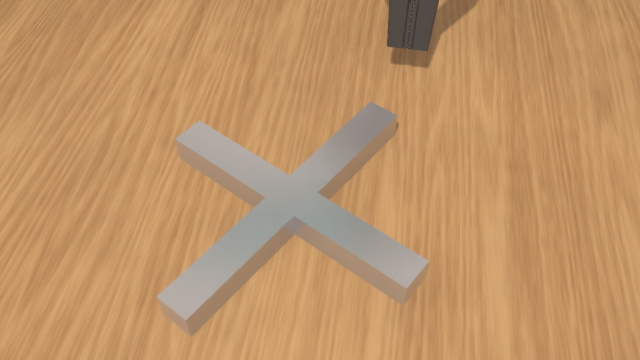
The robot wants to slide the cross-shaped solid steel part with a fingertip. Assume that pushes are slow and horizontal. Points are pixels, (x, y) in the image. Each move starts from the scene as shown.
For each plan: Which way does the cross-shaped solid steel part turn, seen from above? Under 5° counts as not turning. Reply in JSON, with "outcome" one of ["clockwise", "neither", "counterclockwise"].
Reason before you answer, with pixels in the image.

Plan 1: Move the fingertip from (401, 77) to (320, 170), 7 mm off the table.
Center of mass: (292, 204)
The line of the push goes through the center of mass.
That leaves almost no lever to turn it.
Answer: {"outcome": "neither"}

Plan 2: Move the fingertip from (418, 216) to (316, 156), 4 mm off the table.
Center of mass: (292, 204)
Looking along the push, its line passes 28 mm right of the center of mass.
Pushing on the right turns it counterclockwise.
Answer: {"outcome": "counterclockwise"}

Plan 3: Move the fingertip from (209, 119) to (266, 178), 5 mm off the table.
Center of mass: (292, 204)
Looking along the push, its line passes 1 mm left of the center of mass.
The fingertip meets that side 77° from head-on, so it slides along it, and the force ends up right of the center of mass.
That turns it counterclockwise.
Answer: {"outcome": "counterclockwise"}

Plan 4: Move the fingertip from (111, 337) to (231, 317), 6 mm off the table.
Center of mass: (292, 204)
Looking along the push, its line passes 46 mm right of the center of mass.
Pushing on the right turns it counterclockwise.
Answer: {"outcome": "counterclockwise"}

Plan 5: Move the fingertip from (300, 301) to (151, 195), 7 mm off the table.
Center of mass: (292, 204)
Looking along the push, its line passes 32 mm left of the center of mass.
Pushing on the left turns it clockwise.
Answer: {"outcome": "clockwise"}

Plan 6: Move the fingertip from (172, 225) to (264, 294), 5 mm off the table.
Center of mass: (292, 204)
Looking along the push, its line passes 37 mm right of the center of mass.
Pushing on the right turns it counterclockwise.
Answer: {"outcome": "counterclockwise"}

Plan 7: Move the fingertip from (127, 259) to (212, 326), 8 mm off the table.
Center of mass: (292, 204)
Looking along the push, its line passes 59 mm right of the center of mass.
Pushing on the right turns it counterclockwise.
Answer: {"outcome": "counterclockwise"}

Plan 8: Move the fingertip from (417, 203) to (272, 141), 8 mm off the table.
Center of mass: (292, 204)
Looking along the push, its line passes 25 mm right of the center of mass.
Pushing on the right turns it counterclockwise.
Answer: {"outcome": "counterclockwise"}
